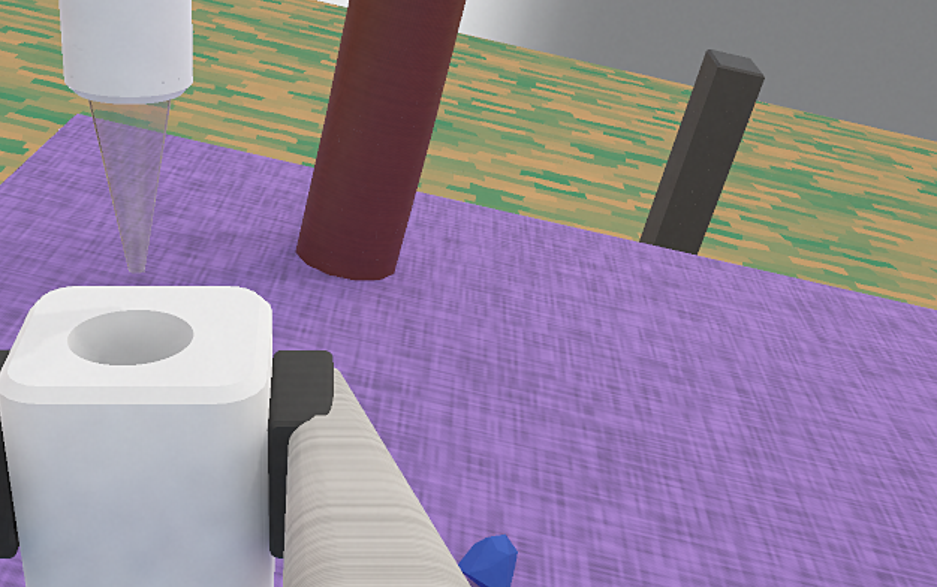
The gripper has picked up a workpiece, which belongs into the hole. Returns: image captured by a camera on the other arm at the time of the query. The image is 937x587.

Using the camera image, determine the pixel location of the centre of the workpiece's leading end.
(136, 270)
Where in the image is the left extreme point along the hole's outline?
(67, 340)
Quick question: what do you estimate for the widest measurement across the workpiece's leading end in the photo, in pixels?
16
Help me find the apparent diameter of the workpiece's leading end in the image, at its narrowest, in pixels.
6
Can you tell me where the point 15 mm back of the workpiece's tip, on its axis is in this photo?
(131, 141)
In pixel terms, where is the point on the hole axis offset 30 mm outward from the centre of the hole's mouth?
(107, 59)
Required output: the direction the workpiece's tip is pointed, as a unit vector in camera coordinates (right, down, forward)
[-0.04, 0.87, 0.49]
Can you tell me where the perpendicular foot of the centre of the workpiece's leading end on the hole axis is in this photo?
(127, 301)
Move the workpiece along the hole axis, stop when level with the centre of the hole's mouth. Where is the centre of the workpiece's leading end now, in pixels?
(139, 304)
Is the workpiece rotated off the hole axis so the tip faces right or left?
left
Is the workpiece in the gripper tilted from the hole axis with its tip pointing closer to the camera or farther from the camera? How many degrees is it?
0°
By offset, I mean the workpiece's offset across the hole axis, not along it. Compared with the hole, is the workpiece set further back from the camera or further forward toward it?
Further back
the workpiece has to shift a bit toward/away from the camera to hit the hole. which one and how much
toward, 8 mm
